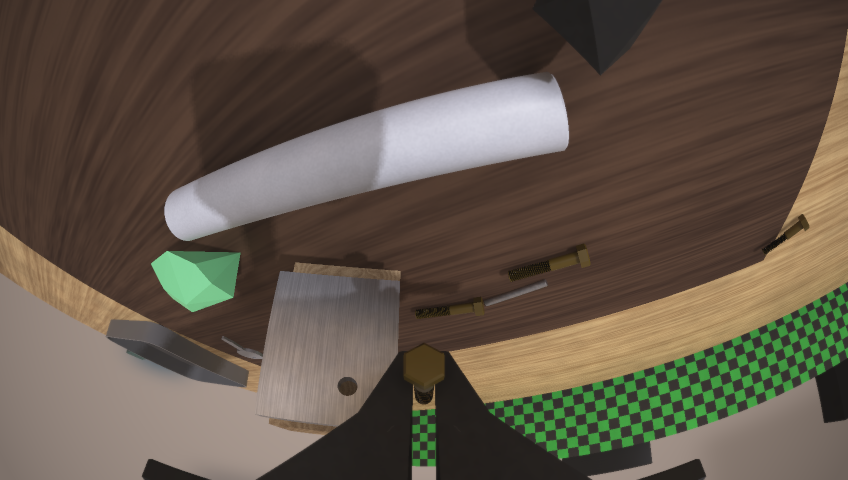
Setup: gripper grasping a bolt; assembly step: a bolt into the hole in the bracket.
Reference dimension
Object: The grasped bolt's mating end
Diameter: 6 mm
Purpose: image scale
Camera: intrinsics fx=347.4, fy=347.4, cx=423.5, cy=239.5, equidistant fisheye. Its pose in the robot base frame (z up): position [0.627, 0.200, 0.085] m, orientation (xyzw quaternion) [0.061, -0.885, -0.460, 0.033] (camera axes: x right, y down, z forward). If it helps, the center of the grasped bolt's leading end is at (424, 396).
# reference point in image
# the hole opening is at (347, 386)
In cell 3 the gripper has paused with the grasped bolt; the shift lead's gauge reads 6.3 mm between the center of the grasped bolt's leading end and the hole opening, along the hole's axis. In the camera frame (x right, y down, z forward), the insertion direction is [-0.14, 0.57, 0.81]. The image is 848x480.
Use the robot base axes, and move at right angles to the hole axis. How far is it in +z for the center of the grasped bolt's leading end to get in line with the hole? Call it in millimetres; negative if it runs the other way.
-3.3

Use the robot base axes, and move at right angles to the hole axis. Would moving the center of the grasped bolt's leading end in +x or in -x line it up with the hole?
+x

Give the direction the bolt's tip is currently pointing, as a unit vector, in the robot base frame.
[-0.14, 0.99, 0.03]

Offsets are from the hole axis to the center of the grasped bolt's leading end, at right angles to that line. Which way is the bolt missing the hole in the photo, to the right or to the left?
It's missing it to the right.

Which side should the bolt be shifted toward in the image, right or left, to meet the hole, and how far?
Left, 25.9 mm

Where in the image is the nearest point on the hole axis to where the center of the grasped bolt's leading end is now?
(346, 382)

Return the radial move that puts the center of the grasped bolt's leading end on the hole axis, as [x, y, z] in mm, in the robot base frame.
[25.8, 0.0, -3.3]

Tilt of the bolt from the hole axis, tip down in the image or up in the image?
down

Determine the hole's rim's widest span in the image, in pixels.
20

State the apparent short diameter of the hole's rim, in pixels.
19

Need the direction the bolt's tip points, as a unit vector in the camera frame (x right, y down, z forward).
[0.00, 0.60, 0.80]

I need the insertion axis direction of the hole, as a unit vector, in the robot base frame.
[0.00, 1.00, 0.00]

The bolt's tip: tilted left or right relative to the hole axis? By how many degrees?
8° right

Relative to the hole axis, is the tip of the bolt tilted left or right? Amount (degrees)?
8° right

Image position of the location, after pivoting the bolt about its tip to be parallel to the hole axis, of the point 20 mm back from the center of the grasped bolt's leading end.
(433, 385)

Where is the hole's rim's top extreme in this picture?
(348, 376)

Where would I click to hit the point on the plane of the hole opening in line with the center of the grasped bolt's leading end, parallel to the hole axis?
(421, 399)

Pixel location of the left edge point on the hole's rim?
(337, 385)

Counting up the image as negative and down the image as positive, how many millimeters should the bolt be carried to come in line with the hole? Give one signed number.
-3.2 mm

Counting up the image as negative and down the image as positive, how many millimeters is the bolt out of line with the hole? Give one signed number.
+3.2 mm
